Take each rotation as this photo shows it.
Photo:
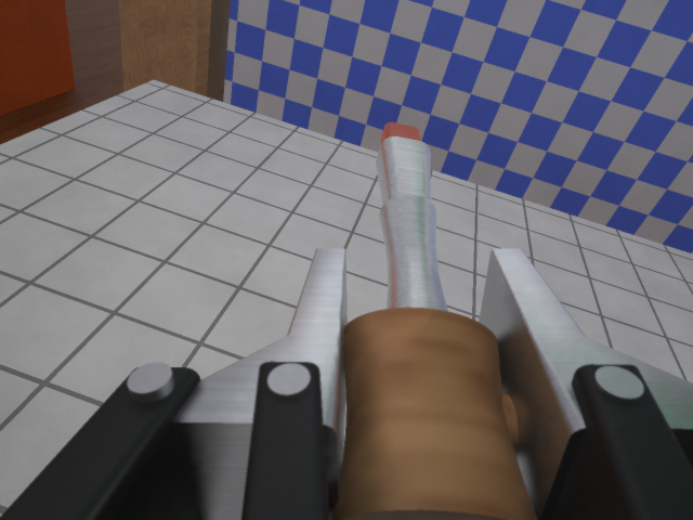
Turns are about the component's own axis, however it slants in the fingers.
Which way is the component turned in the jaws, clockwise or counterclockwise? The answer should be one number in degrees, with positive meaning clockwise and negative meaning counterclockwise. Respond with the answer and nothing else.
12
